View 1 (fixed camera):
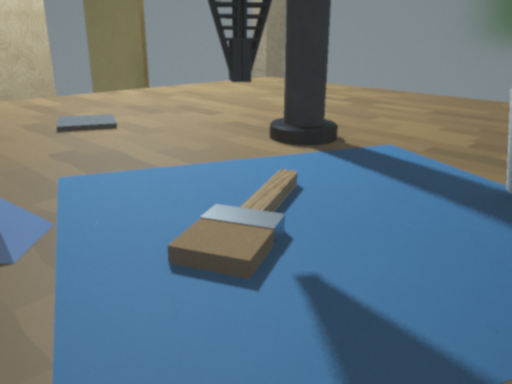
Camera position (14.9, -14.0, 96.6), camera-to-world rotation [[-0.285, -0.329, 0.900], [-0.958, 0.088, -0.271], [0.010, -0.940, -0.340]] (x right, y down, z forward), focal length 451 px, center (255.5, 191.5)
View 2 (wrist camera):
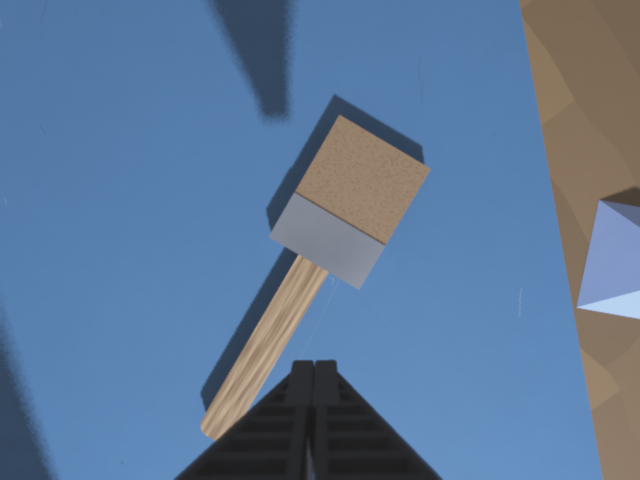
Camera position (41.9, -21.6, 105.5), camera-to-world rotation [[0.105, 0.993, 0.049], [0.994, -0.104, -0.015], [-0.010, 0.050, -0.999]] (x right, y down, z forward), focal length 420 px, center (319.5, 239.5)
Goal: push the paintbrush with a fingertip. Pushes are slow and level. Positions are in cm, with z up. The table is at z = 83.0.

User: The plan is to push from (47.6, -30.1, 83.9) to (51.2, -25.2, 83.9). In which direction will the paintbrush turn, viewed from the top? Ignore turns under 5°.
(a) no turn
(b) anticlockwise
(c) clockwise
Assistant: b
